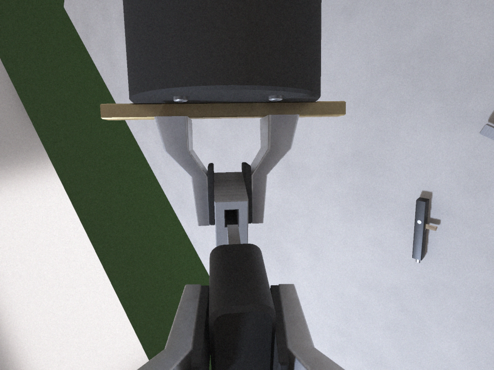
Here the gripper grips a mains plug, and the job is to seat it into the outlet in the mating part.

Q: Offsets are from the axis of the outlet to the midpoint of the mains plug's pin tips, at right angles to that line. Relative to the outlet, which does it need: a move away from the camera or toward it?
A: toward
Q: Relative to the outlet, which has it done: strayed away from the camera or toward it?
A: away
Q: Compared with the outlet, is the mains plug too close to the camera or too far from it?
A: Too far
